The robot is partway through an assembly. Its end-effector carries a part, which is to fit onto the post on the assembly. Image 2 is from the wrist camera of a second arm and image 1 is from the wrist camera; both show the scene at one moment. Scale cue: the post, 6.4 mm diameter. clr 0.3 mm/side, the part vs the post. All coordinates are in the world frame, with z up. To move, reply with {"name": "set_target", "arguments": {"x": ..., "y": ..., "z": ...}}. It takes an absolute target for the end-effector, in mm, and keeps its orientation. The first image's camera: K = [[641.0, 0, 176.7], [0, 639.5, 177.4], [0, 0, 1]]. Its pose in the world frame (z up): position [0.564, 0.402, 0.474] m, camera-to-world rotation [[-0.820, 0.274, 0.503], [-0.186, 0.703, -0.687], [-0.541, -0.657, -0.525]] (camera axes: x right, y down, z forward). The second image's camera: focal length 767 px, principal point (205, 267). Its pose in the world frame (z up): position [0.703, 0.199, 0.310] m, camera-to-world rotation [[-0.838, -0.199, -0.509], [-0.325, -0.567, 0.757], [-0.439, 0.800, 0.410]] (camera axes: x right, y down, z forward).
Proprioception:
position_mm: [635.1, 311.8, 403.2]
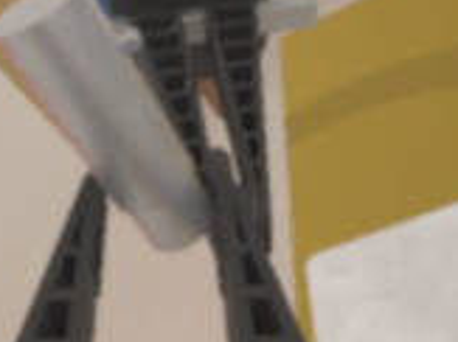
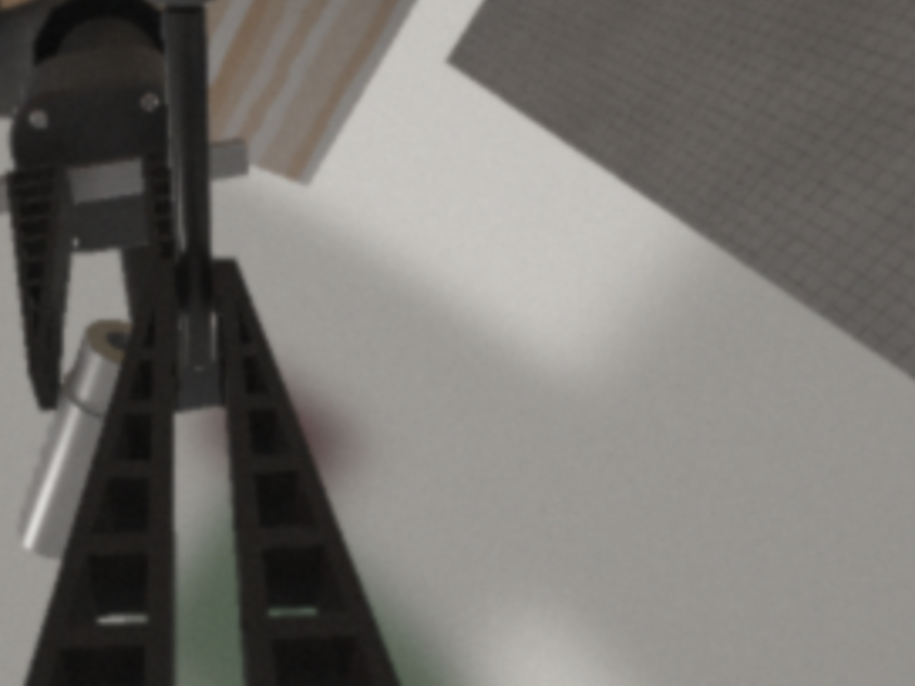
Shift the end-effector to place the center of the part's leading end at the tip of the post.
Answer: {"name": "set_target", "arguments": {"x": 627.8, "y": 295.5, "z": 393.6}}
